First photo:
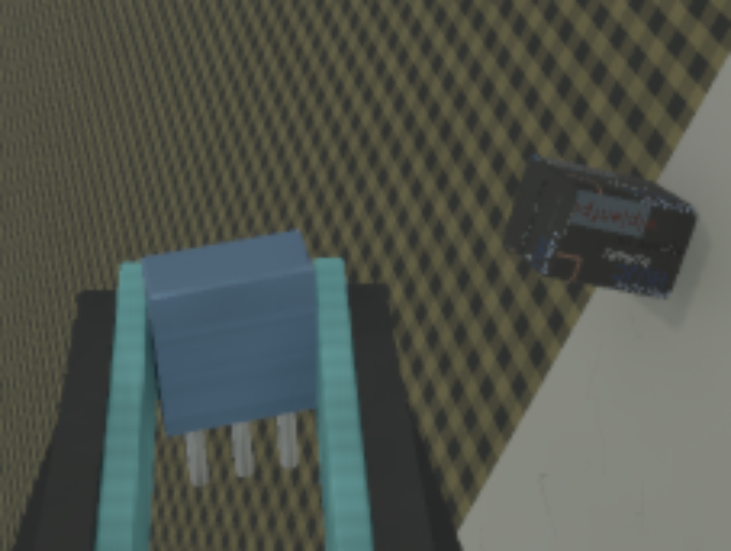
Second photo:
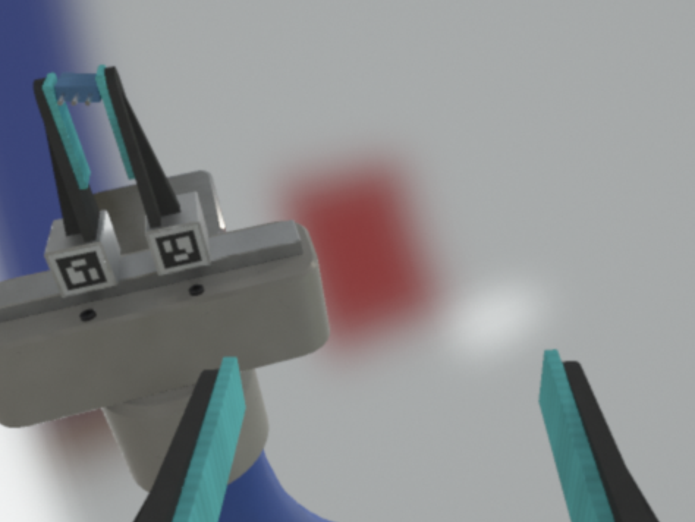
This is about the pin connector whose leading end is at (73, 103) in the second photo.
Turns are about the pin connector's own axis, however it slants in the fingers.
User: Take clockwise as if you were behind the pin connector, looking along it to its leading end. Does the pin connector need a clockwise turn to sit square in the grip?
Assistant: Yes
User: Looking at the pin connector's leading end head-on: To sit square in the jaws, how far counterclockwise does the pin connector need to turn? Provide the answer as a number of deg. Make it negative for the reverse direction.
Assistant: +11
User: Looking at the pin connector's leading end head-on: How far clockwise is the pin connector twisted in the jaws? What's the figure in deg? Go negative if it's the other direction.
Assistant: +11
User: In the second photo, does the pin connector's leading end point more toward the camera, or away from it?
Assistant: Toward
